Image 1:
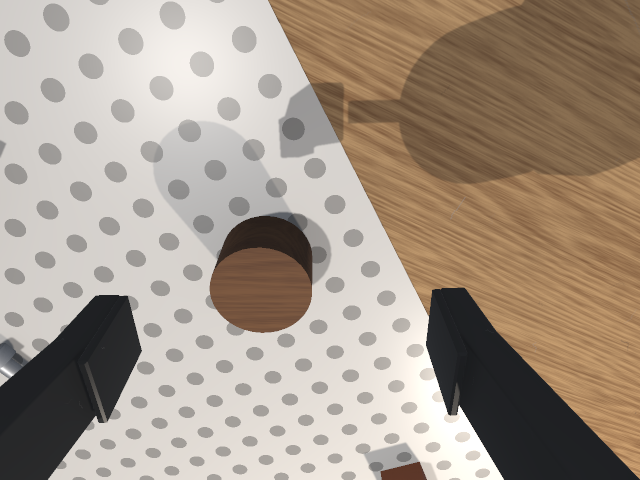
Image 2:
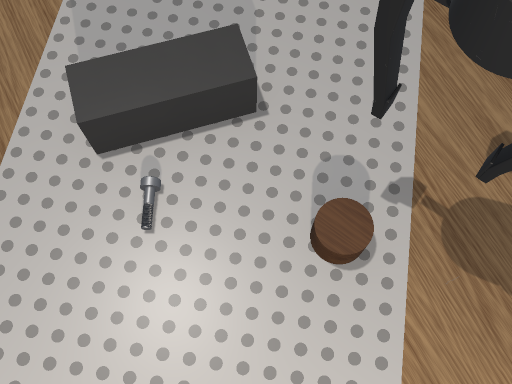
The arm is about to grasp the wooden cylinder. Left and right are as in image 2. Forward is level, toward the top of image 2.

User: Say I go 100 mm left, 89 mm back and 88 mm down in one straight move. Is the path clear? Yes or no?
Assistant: Yes
